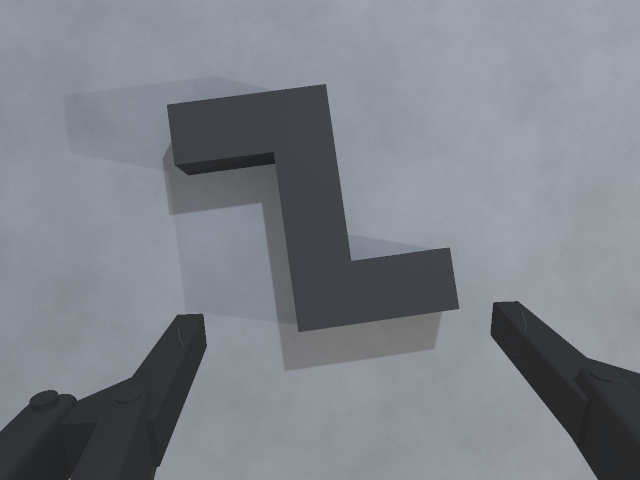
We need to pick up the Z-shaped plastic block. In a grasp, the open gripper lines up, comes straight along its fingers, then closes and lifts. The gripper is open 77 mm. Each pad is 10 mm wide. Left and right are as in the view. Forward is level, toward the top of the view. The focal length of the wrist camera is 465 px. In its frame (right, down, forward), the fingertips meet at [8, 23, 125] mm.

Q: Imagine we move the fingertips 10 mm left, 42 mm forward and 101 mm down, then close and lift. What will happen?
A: It's held firmly, and lifts cleanly.

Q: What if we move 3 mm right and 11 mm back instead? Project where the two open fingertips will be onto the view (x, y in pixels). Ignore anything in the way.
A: [216, 372] and [503, 360]

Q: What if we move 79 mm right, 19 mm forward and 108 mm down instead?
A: [411, 261] and [562, 255]
